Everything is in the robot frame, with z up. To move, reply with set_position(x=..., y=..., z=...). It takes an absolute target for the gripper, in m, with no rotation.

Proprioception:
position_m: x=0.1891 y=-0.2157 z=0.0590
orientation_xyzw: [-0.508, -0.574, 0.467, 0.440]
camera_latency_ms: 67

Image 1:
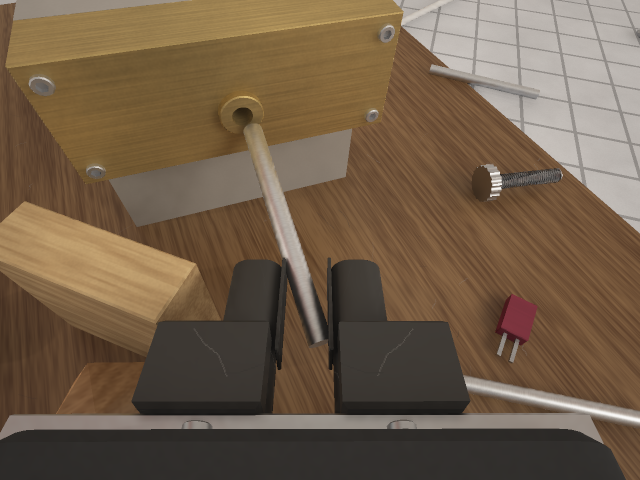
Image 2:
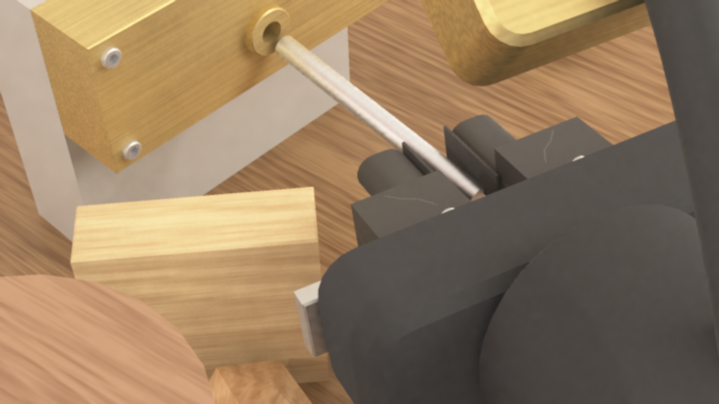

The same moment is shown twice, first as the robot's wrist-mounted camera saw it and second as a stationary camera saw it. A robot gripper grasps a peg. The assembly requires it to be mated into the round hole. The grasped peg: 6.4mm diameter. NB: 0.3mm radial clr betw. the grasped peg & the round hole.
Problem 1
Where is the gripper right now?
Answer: x=0.1891 y=-0.2157 z=0.0590
